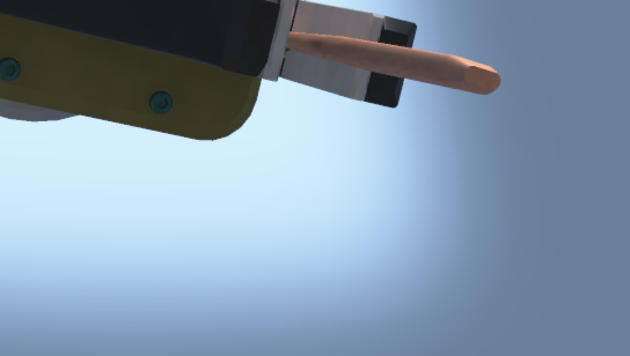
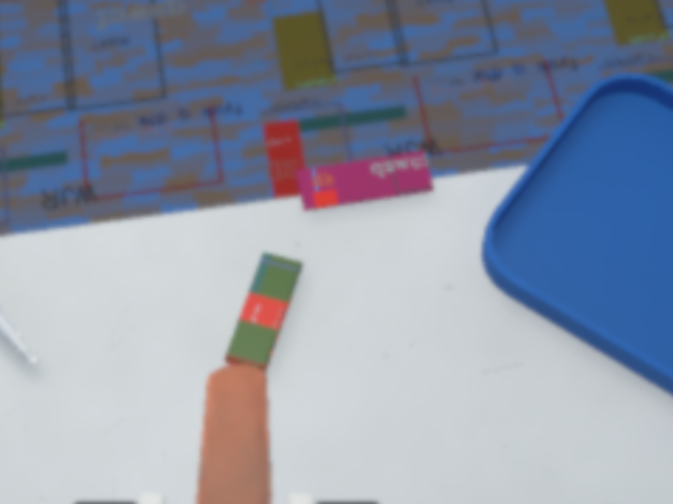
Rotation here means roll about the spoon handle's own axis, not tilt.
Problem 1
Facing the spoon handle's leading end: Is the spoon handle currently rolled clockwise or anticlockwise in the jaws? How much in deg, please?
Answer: clockwise, 4°
